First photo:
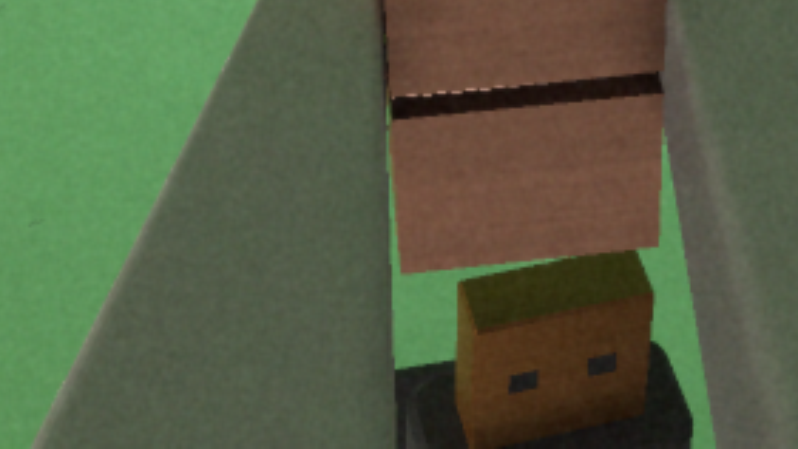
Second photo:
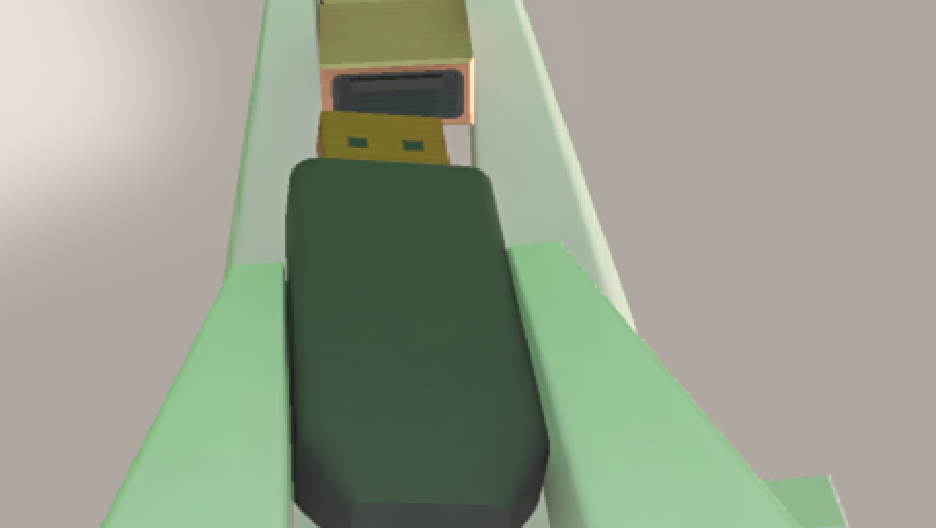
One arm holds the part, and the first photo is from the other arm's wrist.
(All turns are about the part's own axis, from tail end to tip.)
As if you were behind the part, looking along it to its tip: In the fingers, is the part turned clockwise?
yes

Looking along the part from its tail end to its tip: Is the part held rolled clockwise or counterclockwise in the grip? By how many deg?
clockwise, 9°

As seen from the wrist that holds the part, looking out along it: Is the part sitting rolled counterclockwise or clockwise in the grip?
clockwise

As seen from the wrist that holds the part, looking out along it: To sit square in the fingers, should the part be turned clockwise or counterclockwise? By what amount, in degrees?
counterclockwise, 9°
